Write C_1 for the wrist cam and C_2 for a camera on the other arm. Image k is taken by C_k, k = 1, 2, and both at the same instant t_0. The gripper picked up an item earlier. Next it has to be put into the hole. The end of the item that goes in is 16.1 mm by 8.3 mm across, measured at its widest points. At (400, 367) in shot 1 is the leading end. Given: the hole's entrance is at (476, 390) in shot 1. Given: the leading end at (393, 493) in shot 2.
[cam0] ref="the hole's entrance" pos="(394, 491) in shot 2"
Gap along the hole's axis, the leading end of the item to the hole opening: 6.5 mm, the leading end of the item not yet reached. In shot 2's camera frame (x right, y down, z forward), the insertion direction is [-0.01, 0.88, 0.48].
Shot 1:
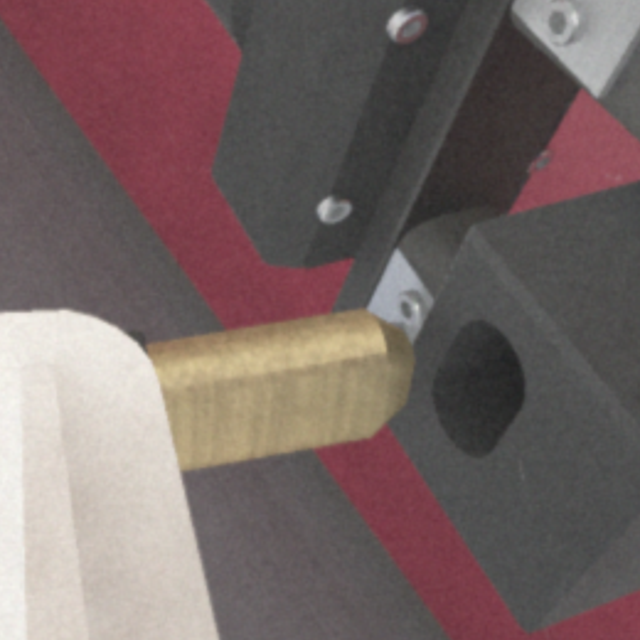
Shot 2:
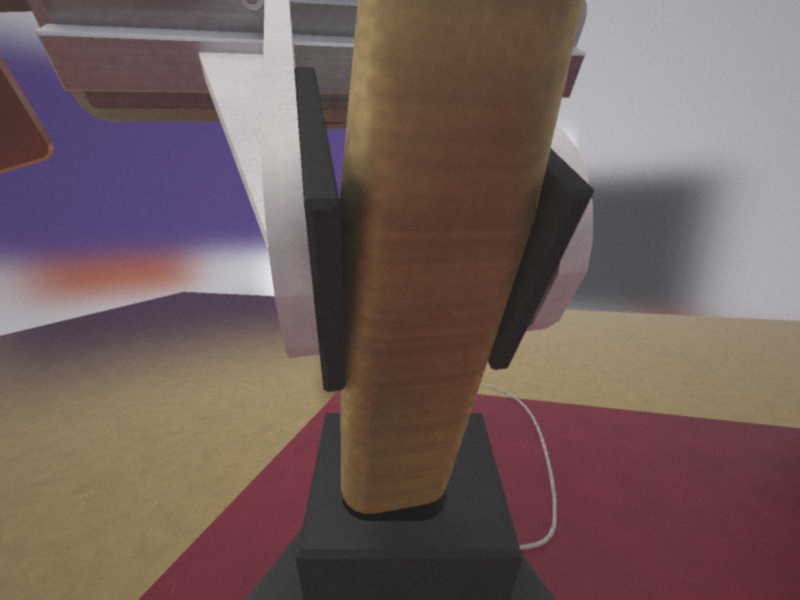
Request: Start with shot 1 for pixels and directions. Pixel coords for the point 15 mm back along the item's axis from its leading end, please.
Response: (267, 390)

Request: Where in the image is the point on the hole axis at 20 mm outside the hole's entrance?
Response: (314, 441)

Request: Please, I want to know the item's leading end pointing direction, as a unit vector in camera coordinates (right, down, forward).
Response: [0.98, -0.15, 0.13]

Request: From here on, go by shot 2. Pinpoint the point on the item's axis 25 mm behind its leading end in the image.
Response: (409, 388)

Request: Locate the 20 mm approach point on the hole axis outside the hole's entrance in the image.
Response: (395, 405)

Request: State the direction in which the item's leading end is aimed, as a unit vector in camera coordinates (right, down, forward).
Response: [-0.08, 0.79, 0.61]

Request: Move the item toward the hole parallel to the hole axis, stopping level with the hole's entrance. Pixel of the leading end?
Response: (392, 519)

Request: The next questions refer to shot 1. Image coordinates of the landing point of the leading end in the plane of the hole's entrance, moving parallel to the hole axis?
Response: (450, 352)

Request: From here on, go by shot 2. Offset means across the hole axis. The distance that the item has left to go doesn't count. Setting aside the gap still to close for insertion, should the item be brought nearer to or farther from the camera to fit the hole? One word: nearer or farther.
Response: farther

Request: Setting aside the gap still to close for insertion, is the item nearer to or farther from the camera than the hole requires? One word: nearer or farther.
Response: nearer

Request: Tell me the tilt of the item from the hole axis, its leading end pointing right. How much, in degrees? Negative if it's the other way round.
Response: -4

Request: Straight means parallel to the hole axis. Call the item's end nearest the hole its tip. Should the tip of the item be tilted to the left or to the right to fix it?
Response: The tip should be tilted to the right.

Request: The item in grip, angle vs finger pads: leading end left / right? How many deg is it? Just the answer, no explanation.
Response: 2 deg left

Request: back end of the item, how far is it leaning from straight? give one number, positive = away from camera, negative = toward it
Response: -9°

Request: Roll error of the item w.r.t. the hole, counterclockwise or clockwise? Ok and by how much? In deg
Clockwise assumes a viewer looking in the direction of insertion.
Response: 12 deg counterclockwise

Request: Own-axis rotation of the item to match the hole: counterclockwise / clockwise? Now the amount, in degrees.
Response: 12 deg clockwise

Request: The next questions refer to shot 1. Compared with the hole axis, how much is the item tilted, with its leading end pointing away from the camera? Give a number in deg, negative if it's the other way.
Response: -8

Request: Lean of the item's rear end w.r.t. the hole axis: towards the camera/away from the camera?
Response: Away

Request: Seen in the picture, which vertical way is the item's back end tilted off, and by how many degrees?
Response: Up, 7°
